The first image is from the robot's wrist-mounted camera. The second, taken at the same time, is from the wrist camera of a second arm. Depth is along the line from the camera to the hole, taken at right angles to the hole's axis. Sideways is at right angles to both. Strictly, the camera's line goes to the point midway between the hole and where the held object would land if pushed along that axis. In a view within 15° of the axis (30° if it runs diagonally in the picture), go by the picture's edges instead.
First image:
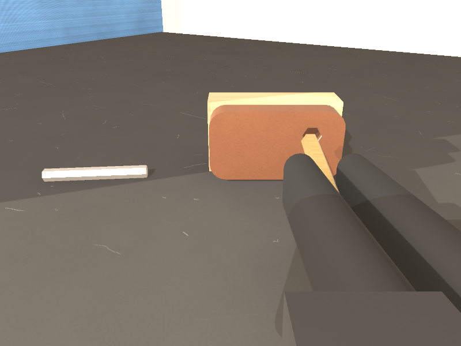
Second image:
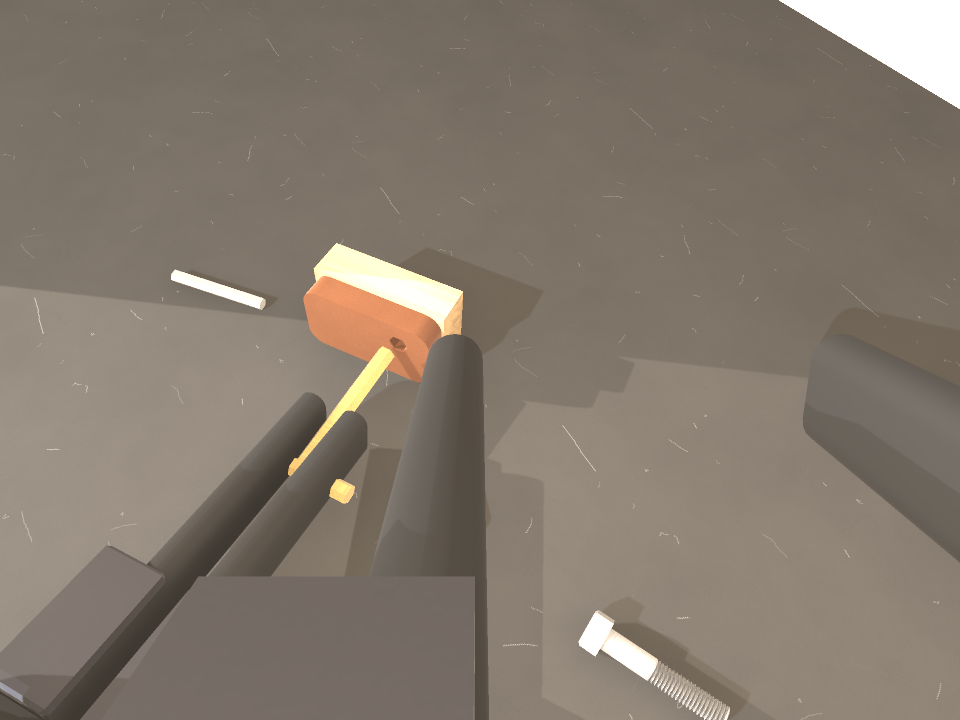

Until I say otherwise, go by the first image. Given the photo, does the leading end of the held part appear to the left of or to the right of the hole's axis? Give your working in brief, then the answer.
Tip at (309, 140), hole at (312, 135)
Gap along the axis ≈ 5.4 mm
Pushed straight in, it lands at (307, 136)
Its miss has a component of 4.3 px to the left
Scale that way ≈ 2.3 px/mm
Offset = 4.3 / 2.3 = 1.9 mm
=> left
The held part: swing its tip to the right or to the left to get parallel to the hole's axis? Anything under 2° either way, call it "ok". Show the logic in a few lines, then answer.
Tip at (309, 140)
20 mm back along its center line: (317, 161)
If it were straight, that would be at (319, 159)
The difference has a component of 2.8 px to the left
At about 2.65 px/mm, that's 2.8 / 2.65 = 1.1 mm
Its tail end leans asin(1.1 / 20) = 3° that way, so its tip points to the right
=> left
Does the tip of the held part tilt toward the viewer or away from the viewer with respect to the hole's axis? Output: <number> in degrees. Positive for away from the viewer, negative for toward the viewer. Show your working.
If it were straight, the held part would be seen about 24° from end-on
It's seen about 25° from end-on
Its tail end leans 25 - 24 = 1° away from the viewer, so its tip points toward the viewer
=> -1
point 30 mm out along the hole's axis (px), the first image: (327, 164)
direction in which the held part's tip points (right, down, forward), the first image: [0.04, -0.47, 0.88]
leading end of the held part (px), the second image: (387, 352)
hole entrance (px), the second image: (398, 344)
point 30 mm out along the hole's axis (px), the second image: (360, 397)
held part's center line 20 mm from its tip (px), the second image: (360, 387)
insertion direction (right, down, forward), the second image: [0.42, -0.71, 0.57]
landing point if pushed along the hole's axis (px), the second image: (393, 342)
